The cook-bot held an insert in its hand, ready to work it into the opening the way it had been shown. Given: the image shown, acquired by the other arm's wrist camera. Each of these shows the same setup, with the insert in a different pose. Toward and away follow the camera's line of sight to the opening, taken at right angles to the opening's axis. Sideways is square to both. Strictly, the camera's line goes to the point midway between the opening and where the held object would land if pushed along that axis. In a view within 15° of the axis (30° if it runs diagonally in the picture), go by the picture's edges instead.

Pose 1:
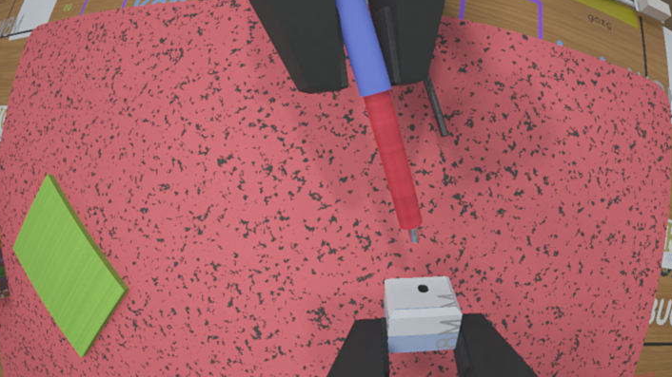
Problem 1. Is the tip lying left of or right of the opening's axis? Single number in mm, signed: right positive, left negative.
-3.5
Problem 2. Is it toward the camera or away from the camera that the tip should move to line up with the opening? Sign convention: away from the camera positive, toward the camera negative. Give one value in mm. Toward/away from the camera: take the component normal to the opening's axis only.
-3.3
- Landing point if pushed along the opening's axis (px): [412, 281]

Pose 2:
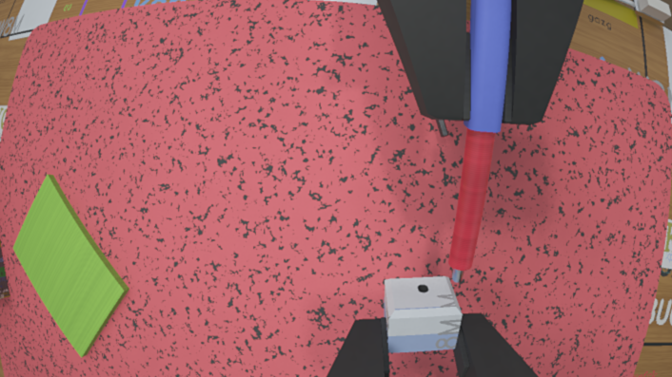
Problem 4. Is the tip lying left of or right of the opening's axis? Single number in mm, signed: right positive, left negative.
+9.4
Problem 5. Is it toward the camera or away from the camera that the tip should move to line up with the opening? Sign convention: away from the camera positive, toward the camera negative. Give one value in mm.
+2.6
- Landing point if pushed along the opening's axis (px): [454, 297]

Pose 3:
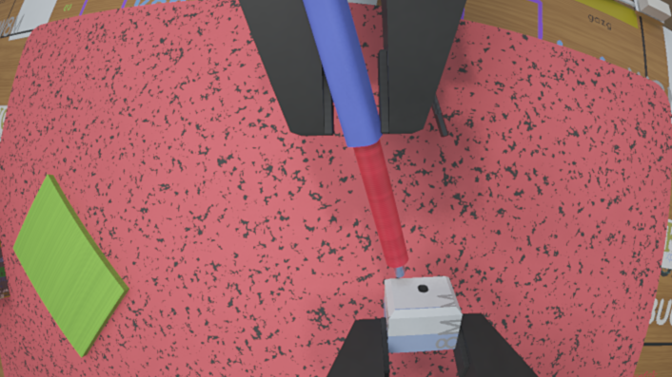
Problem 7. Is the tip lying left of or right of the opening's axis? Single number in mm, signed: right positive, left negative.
-6.9
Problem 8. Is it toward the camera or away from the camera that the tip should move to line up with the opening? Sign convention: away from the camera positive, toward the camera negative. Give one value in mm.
-1.4
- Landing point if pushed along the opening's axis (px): [400, 284]

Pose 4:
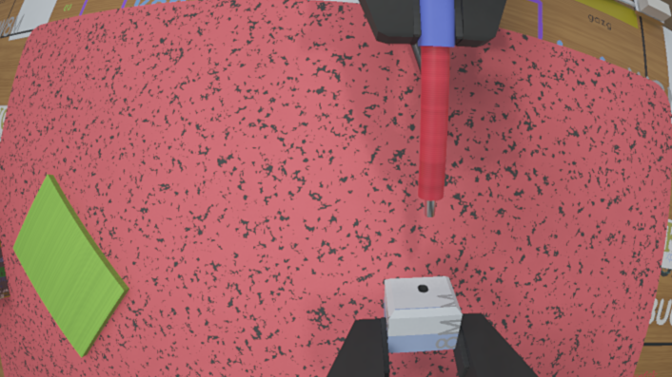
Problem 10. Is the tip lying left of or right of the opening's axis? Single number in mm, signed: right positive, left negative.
0.0
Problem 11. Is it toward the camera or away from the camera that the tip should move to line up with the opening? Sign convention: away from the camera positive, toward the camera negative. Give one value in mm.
0.0
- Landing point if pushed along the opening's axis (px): [423, 288]

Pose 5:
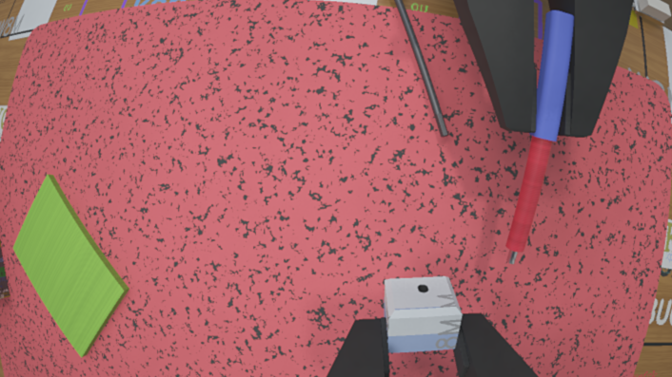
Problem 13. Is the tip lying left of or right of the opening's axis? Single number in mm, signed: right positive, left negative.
+26.2
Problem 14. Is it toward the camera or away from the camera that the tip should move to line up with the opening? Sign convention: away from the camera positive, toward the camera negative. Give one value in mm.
-21.9
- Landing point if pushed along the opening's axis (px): [510, 262]

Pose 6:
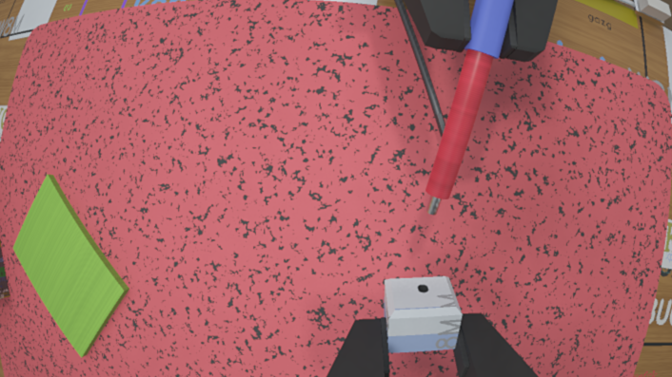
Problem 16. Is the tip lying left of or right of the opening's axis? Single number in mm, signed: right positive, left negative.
+0.4
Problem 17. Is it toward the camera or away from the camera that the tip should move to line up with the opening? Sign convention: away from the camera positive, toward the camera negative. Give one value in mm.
-0.9
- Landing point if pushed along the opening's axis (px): [424, 286]

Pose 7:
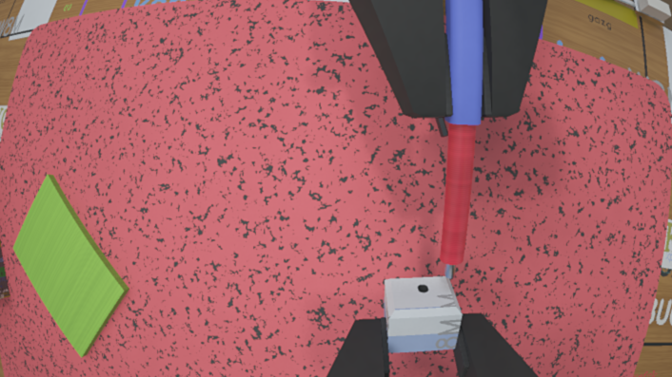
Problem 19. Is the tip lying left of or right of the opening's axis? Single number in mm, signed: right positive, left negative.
+7.2
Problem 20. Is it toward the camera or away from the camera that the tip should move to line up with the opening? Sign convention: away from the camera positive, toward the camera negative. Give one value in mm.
+1.3
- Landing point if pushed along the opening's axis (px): [446, 293]

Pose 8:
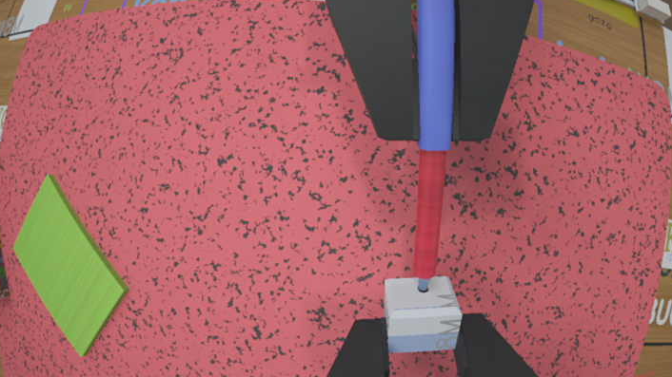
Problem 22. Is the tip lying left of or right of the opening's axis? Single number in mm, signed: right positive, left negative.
-0.1
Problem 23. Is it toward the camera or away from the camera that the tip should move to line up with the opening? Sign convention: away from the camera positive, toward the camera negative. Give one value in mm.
-0.1
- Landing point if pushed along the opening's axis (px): [422, 288]
